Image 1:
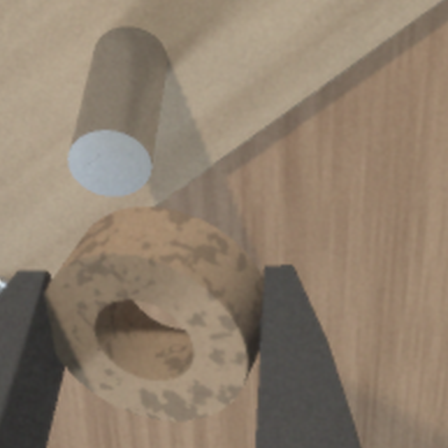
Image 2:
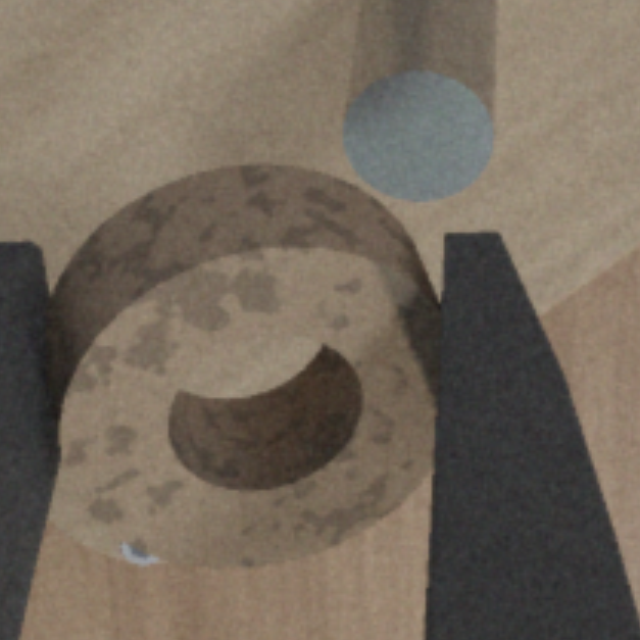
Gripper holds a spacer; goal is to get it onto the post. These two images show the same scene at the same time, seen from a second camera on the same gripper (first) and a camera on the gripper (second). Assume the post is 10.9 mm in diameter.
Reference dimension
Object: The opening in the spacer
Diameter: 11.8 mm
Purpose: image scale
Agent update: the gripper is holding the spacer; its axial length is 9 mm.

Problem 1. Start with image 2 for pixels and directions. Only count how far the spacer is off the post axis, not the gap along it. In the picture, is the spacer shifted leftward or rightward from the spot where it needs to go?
It's shifted leftward.
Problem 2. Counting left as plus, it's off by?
10 mm
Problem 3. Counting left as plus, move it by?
-10 mm
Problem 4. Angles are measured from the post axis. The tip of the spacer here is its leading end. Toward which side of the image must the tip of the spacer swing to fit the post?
Right
